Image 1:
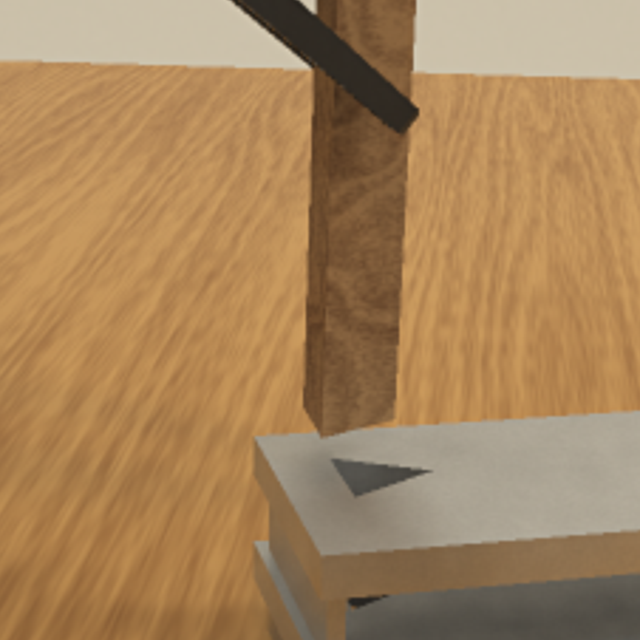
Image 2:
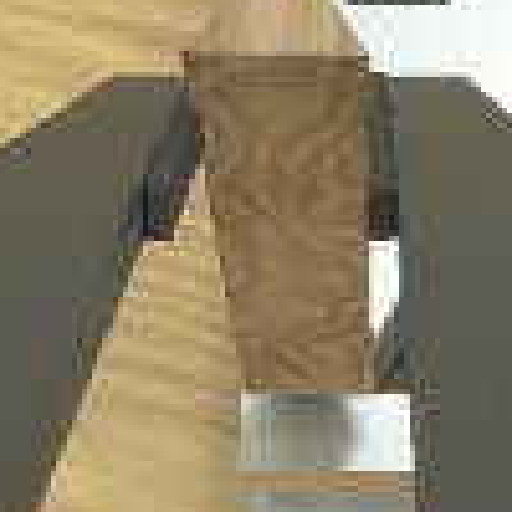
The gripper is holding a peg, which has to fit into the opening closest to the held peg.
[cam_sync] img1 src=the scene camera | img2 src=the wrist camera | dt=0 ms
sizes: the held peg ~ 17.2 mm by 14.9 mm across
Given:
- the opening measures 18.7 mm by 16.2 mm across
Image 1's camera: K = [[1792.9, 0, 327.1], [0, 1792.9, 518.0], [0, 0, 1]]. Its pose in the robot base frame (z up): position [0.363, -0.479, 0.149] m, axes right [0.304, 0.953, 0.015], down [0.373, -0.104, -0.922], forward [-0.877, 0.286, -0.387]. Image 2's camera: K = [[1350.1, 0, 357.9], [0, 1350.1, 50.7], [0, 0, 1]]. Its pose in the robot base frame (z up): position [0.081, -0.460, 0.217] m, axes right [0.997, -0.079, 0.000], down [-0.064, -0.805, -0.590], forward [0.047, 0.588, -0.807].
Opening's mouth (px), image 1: [372, 475]
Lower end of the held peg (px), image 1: [339, 421]
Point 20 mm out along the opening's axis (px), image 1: [375, 363]
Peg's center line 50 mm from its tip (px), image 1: [351, 135]
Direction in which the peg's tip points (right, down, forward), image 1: [-0.03, 0.93, 0.37]
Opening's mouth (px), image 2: [405, 357]
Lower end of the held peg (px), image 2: [310, 360]
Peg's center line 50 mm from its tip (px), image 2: [292, 161]
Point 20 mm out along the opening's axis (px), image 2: [409, 294]
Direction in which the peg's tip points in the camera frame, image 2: [0.01, 0.61, 0.79]
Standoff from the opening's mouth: 5.3 mm
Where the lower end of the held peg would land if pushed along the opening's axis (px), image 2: [311, 375]
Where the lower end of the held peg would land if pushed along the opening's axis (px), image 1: [339, 449]
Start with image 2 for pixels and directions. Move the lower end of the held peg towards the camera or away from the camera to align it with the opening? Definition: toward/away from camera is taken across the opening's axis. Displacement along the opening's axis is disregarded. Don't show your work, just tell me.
Away
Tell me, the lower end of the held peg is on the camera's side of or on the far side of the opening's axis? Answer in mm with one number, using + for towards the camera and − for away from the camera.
2.7
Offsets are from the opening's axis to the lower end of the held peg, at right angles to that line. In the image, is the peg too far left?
Yes
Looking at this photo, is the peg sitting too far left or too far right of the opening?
It's sitting too far left.
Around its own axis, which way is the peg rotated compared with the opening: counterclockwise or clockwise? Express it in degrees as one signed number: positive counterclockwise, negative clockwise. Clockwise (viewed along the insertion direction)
-2
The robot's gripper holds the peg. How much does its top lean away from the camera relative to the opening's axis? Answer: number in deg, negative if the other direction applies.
1
